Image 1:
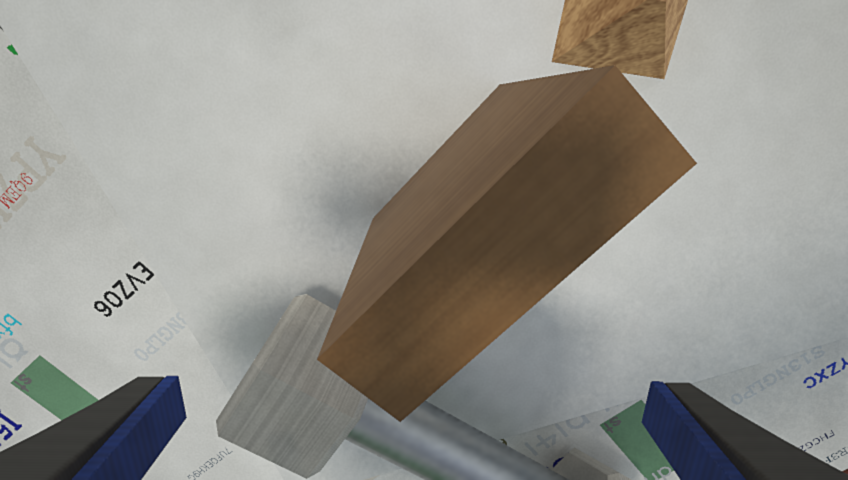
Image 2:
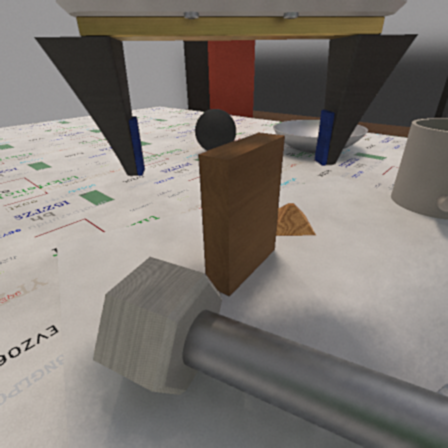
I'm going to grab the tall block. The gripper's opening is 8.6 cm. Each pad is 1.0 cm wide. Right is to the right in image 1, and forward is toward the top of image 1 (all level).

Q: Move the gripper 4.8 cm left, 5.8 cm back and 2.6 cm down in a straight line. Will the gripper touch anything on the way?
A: No.
